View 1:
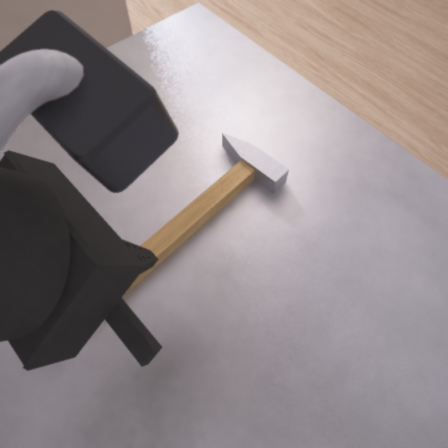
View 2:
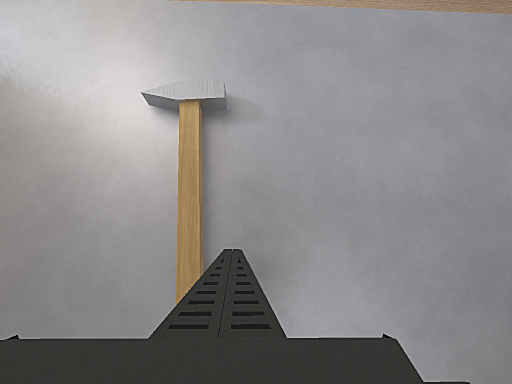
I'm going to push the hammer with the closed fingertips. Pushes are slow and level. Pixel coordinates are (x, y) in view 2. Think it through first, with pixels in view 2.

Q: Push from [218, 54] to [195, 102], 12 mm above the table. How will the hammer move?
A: Center of mass: [192, 115]
Looking along the push, its line passes 2 mm right of the center of mass.
That leaves almost no lever to turn it.
Answer: It slides along with almost no turn.
